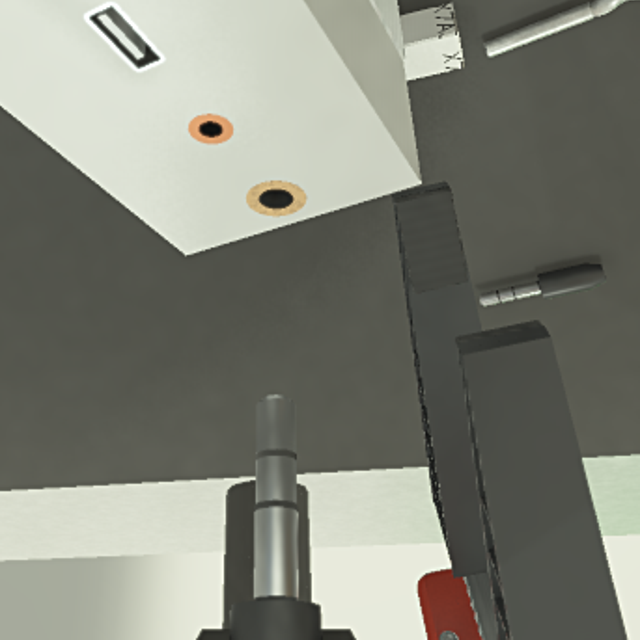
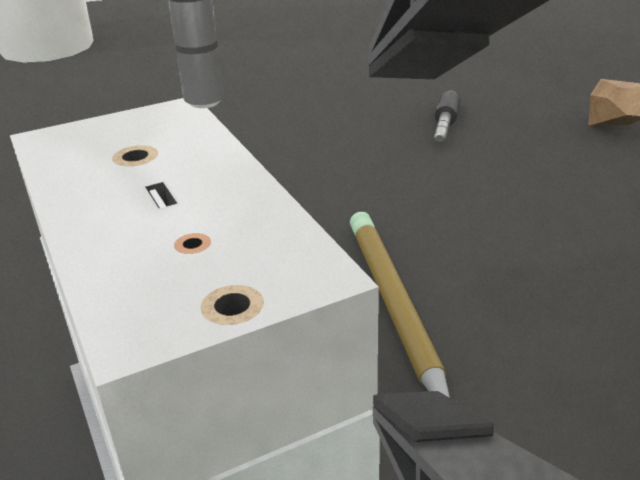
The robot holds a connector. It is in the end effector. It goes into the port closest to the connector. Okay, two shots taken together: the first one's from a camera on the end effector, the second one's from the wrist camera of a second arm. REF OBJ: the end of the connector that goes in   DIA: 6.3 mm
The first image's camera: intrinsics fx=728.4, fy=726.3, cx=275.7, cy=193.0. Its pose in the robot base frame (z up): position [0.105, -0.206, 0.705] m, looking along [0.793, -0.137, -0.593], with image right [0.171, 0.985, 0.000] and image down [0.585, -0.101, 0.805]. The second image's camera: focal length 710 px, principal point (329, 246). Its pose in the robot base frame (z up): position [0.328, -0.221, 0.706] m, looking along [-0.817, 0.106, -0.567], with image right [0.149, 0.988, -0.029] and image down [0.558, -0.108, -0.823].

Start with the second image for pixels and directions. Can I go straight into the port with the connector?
Yes. It's lined up and straight, so push it straight in.
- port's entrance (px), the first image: (276, 199)
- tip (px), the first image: (276, 399)
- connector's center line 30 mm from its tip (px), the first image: (276, 606)
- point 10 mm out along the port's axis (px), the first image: (276, 241)
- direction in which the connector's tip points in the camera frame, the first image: [0.00, -0.80, 0.59]
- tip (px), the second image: (204, 102)
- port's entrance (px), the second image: (232, 304)
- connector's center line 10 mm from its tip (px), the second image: (195, 40)
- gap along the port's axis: 41.1 mm
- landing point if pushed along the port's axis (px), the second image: (232, 304)
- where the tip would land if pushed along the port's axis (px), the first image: (276, 198)
